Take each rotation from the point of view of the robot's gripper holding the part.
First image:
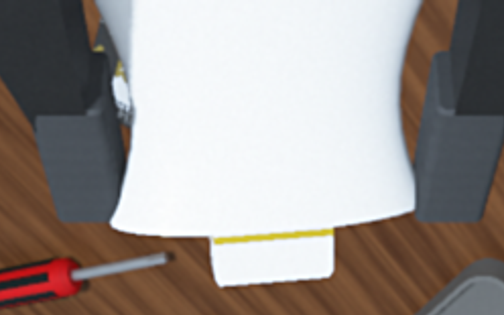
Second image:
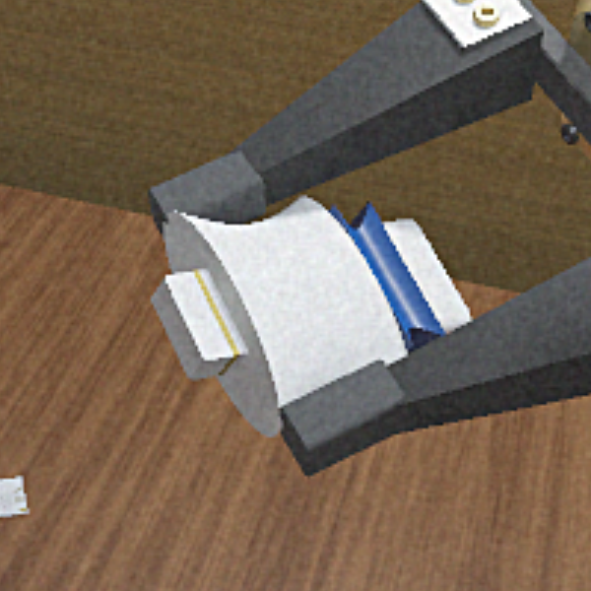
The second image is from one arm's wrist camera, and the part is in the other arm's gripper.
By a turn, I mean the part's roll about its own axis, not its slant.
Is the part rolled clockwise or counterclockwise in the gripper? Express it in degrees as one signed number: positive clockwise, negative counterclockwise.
-8.2
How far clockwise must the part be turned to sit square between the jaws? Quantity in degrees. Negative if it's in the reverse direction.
8.2
